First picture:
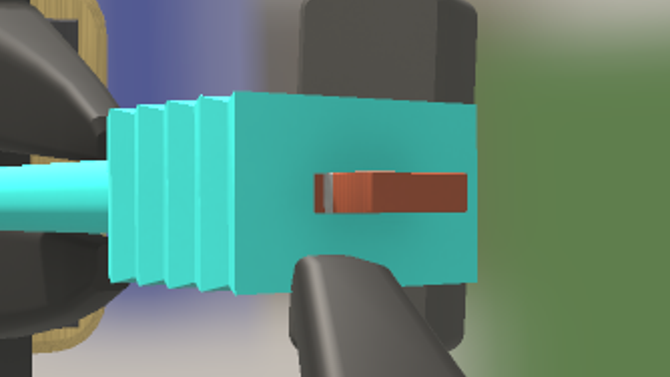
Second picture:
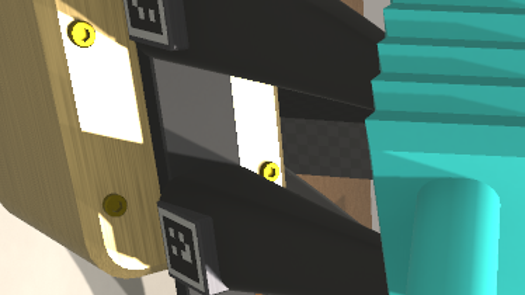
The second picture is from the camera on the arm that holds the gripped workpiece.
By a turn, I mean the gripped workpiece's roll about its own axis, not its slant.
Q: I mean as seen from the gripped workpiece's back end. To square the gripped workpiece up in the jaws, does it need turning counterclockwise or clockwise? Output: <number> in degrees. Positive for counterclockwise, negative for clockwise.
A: -2

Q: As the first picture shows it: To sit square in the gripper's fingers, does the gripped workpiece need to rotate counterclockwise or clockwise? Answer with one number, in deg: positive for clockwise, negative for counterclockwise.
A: -2

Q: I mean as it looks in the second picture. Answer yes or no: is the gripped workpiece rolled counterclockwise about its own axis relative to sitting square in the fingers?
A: yes
